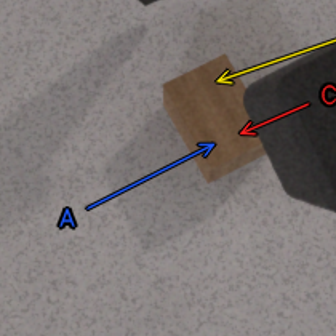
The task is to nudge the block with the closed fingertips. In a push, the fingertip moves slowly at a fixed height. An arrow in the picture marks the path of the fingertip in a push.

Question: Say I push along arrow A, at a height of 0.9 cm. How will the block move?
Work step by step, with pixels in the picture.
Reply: The push goes from (87, 208) to (213, 144).
In the picture, it goes mostly right.
The center of mass is at (216, 120).
The push's line passes below the center of mass.
Pushing right, below the center of mass, turns it counterclockwise.
Answer: It slides, and turns counterclockwise by about 30° (seen from above).
